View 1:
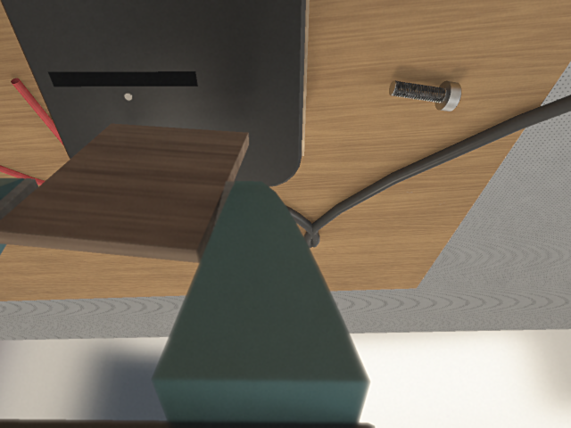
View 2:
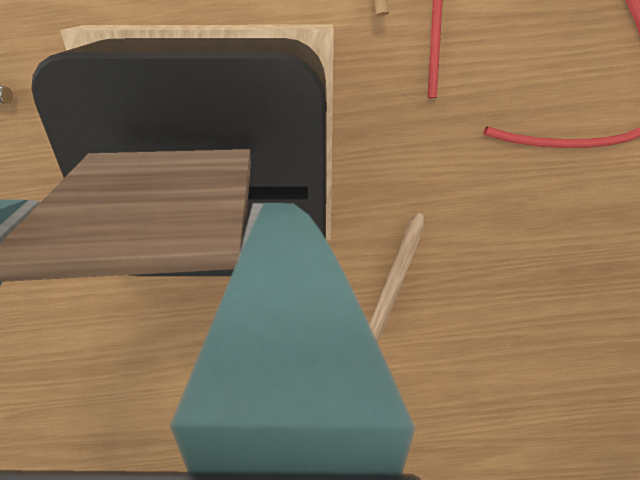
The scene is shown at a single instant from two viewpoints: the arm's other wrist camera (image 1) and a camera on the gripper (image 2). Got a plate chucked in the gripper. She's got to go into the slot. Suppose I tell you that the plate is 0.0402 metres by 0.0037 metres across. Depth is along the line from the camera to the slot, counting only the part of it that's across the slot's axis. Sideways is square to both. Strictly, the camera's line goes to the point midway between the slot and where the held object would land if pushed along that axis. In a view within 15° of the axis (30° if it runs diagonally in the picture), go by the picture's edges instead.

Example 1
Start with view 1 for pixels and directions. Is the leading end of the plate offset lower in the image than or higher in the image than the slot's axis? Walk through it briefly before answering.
Leading end at (180, 133), slot at (123, 79)
Gap along the axis ≈ 6.2 mm
Pushed straight in, it lands at (184, 124)
Its miss has a component of 46.1 px toward the bottom of the picture
Scale that way ≈ 3.45 px/mm
Offset = 46.1 / 3.45 = 13.4 mm
So: Lower
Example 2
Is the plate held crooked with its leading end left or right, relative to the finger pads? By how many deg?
Right, 6°
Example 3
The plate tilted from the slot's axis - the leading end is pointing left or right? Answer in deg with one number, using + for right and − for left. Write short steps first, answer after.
Leading end at (180, 133)
30 mm back along its center line: (133, 193)
If it were straight, that would be at (148, 194)
The difference has a component of 15.2 px left
At about 4.47 px/mm, that's 15.2 / 4.47 = 3.4 mm
Its back end leans asin(3.4 / 30) = 7° that way, so its leading end points right
So: 7
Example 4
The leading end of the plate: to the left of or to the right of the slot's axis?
Right
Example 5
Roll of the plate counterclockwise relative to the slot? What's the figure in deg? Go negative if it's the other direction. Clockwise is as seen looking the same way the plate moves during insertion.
-1
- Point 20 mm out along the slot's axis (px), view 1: (93, 107)
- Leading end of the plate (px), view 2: (172, 157)
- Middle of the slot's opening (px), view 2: (238, 193)
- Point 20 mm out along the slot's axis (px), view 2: (224, 229)
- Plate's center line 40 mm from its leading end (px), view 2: (128, 243)
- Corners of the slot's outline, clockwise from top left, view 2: (167, 186), (307, 186), (308, 199), (170, 199)
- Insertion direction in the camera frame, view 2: [0.00, -0.55, 0.83]
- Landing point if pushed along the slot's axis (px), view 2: (179, 149)
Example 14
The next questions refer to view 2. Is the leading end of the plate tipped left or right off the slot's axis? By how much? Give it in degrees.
Left, 5°
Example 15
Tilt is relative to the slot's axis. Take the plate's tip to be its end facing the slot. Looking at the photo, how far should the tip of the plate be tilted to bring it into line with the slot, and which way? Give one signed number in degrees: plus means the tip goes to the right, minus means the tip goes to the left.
5°
